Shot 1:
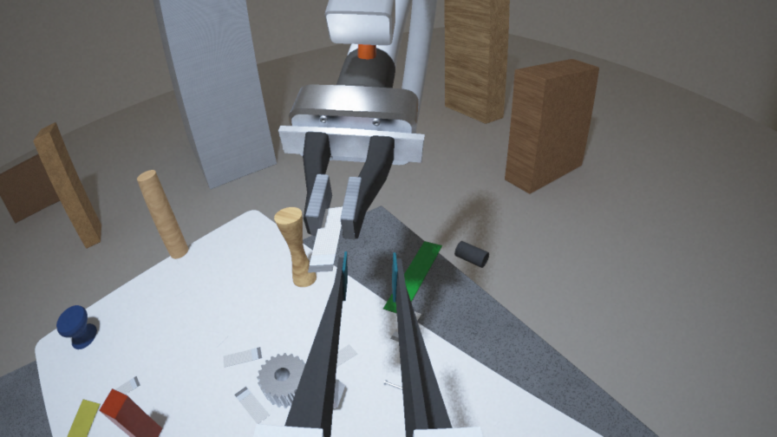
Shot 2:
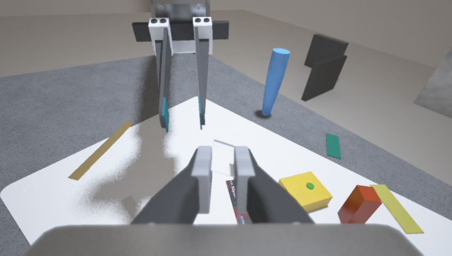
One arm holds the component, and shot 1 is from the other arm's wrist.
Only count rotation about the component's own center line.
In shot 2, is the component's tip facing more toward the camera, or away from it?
Away
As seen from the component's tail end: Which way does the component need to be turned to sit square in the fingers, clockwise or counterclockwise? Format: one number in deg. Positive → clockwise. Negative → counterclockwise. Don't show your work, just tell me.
-19
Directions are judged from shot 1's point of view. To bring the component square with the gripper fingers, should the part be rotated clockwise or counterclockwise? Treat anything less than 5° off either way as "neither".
Clockwise
